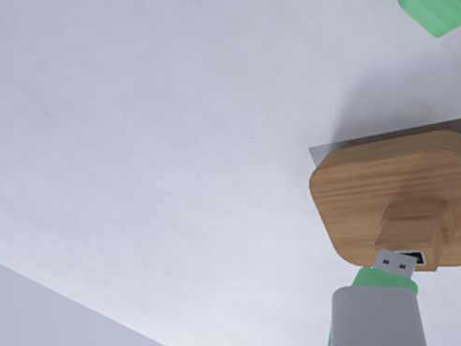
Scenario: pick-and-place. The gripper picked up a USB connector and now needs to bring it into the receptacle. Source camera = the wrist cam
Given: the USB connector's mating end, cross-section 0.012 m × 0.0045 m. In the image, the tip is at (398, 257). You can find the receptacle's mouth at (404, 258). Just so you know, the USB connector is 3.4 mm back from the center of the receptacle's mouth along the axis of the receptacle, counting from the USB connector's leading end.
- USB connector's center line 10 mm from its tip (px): (389, 278)
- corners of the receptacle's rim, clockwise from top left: (384, 252), (421, 251), (424, 264), (388, 264)
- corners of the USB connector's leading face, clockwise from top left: (381, 247), (417, 257), (415, 267), (380, 257)
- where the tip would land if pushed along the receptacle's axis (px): (401, 251)
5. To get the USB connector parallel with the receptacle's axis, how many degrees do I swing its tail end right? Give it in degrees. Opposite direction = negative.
0
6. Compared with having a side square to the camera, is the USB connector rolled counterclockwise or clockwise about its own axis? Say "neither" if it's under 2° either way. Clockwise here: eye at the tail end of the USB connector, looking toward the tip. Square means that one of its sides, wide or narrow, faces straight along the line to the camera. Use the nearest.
counterclockwise
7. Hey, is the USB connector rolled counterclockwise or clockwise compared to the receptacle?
clockwise
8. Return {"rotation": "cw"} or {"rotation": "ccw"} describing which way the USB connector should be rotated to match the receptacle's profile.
{"rotation": "ccw"}
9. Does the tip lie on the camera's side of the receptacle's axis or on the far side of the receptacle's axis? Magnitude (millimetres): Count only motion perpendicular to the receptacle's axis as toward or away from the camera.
2.5 mm to the camera's side
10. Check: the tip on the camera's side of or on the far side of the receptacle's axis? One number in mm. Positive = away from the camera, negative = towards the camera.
-2.5
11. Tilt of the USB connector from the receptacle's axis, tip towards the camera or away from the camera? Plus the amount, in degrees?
0°
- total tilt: 0°
